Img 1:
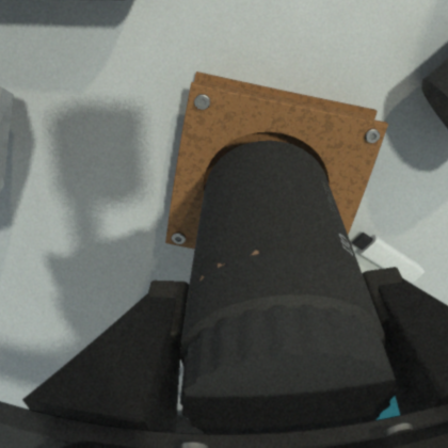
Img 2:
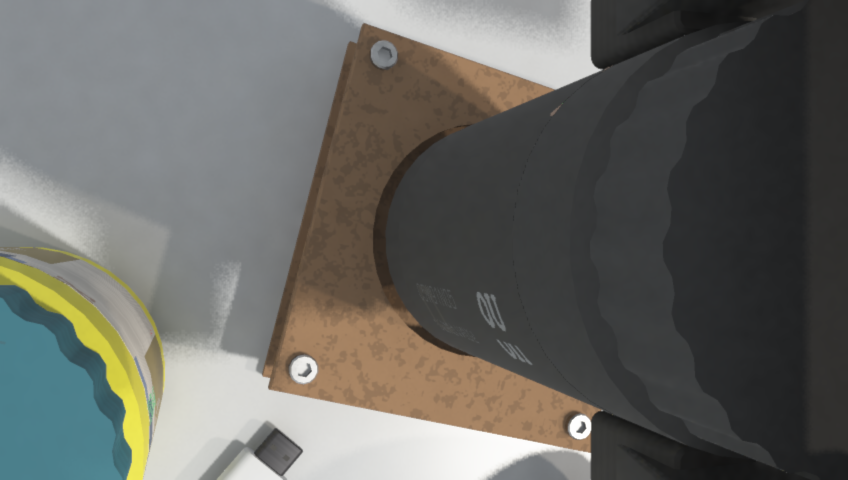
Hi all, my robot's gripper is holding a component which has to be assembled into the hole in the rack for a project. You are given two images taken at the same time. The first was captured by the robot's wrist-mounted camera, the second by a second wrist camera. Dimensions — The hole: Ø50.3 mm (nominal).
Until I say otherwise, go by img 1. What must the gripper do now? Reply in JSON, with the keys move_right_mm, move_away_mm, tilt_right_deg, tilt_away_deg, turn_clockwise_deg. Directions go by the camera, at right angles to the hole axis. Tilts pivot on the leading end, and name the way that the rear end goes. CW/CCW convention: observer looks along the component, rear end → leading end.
{"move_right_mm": 0.1, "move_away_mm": 0.1, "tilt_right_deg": 0, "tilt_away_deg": 0, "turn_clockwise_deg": 0}
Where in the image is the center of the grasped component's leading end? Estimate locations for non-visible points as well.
[266, 193]
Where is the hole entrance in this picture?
[266, 189]
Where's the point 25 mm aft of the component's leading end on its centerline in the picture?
[270, 231]
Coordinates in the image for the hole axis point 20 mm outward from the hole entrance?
[269, 218]
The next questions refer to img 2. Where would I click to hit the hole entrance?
[486, 240]
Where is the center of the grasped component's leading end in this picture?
[493, 240]
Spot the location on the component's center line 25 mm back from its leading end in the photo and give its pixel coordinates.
[546, 240]
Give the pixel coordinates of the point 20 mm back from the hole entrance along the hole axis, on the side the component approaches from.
[525, 240]
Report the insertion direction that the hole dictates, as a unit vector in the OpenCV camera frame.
[-0.29, 0.00, 0.96]
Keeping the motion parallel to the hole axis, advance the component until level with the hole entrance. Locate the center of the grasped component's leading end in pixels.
[487, 240]
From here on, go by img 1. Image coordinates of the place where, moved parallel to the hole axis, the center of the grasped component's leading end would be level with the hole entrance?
[266, 189]
